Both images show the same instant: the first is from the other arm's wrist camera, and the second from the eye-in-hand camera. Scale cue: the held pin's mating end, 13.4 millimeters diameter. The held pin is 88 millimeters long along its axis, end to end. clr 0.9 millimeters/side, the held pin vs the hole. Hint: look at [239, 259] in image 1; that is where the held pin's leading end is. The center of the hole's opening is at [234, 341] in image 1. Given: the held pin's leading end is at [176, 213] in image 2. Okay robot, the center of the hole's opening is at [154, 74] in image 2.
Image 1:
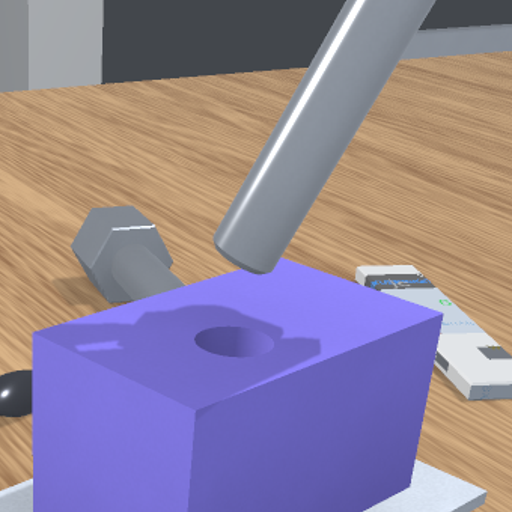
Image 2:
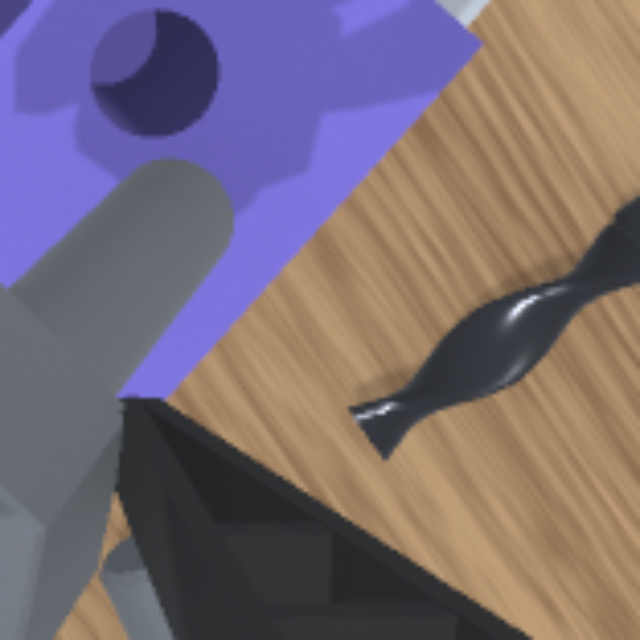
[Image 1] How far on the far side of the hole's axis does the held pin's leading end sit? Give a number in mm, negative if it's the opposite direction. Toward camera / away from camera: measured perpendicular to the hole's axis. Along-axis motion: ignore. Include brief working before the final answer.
Image 1: tip at [239, 259], hole at [234, 341]
Image 2: tip at [176, 213], hole at [154, 74]
Let g be the gap along the axis, d the offset away from image 1's camera, and s the offset to the right in image 1
s ≈ -0.5 mm
In image 1 it looks 15.7 mm out along the axis: 0.93 g + 0.38 d = 15.7
In image 2 it looks 10.4 mm across the axis (down is positive): 0.77 d + 0.64 s = 10.4
Solving: g = 11.2 mm, d = 13.9 mm
Answer: +13.9

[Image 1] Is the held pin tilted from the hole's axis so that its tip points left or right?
Left

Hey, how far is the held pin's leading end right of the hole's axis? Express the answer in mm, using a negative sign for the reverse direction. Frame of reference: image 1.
-0.5
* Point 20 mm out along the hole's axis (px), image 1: [244, 237]
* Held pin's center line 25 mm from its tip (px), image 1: [308, 141]
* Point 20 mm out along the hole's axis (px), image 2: [190, 103]
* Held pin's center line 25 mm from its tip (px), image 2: [115, 281]
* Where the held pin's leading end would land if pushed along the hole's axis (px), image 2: [157, 191]
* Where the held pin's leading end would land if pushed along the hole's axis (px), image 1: [234, 314]
